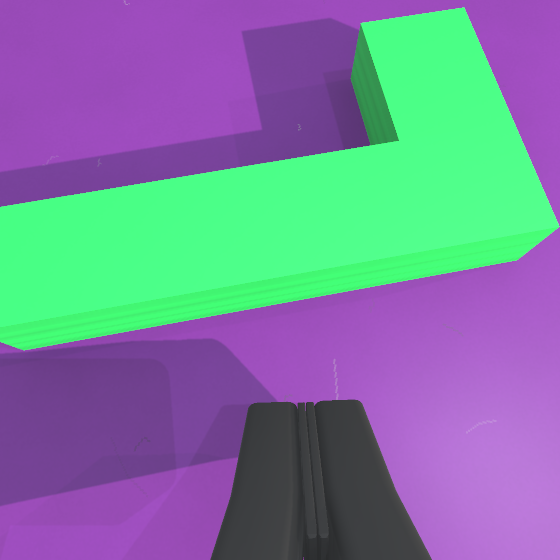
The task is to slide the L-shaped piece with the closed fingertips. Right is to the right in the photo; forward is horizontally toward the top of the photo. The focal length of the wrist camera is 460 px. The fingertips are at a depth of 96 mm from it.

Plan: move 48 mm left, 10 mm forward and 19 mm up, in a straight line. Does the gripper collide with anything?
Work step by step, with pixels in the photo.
Path of the gripper's tip: (305, 436) to (37, 376)
Height above the table: 12 mm to 31 mm
Nothing is in the way.
Answer: No
